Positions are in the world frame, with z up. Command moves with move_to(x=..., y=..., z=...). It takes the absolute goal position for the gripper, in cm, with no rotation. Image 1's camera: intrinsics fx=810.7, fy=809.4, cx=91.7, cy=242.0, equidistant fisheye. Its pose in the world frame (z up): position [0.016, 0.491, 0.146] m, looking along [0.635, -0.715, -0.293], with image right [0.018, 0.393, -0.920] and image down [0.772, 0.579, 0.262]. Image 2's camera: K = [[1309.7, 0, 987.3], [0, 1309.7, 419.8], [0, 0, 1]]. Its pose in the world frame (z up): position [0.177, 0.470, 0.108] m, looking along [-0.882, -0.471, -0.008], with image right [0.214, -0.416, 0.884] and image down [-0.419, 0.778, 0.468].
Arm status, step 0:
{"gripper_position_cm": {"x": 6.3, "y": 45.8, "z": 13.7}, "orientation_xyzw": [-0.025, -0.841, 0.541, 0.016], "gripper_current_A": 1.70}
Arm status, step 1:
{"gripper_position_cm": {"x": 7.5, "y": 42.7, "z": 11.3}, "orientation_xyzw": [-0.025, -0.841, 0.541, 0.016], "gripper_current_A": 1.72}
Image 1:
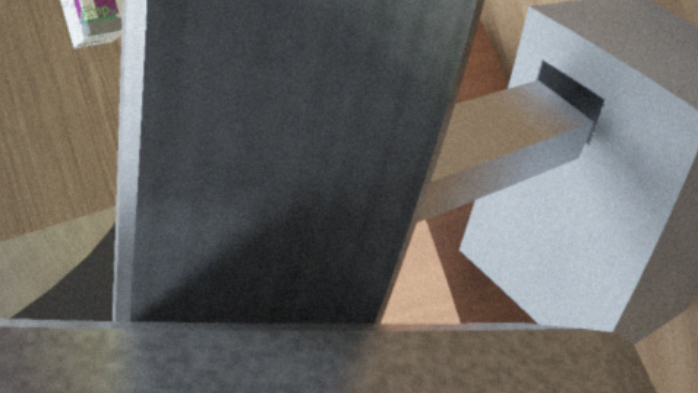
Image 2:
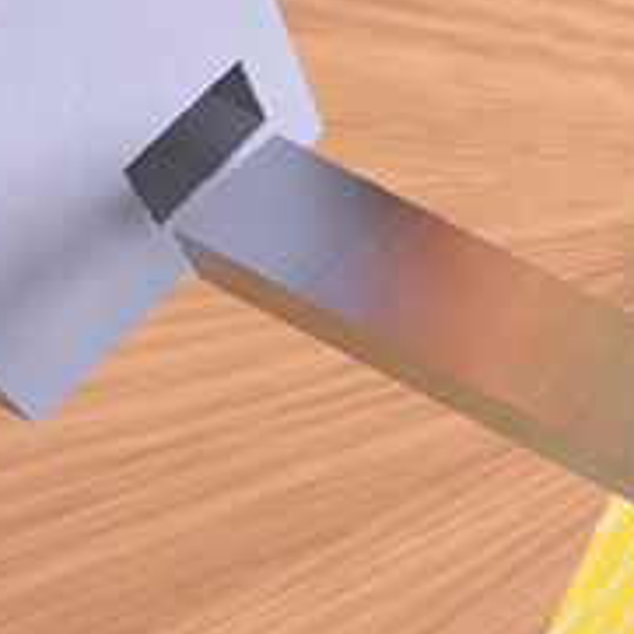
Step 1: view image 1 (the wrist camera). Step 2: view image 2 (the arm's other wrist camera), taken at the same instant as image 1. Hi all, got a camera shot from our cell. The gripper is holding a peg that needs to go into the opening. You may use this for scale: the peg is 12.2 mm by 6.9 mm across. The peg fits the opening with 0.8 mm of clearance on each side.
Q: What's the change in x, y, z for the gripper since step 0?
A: {"x": 1.2, "y": -3.1, "z": -2.4}
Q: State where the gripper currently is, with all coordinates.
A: {"x": 7.5, "y": 42.7, "z": 11.3}
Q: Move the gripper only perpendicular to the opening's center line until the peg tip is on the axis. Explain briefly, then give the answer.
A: Now at {"x": 7.5, "y": 42.7, "z": 11.3}
Move by {"x": 0.0, "y": -0.3, "z": 0.0}
x: 7.5 + 0.0 = 7.5
y: 42.7 - 0.3 = 42.4
z: 11.3 + 0.0 = 11.3
Final answer: move_to(x=7.5, y=42.4, z=11.3)
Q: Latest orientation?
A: [-0.025, -0.841, 0.541, 0.016]
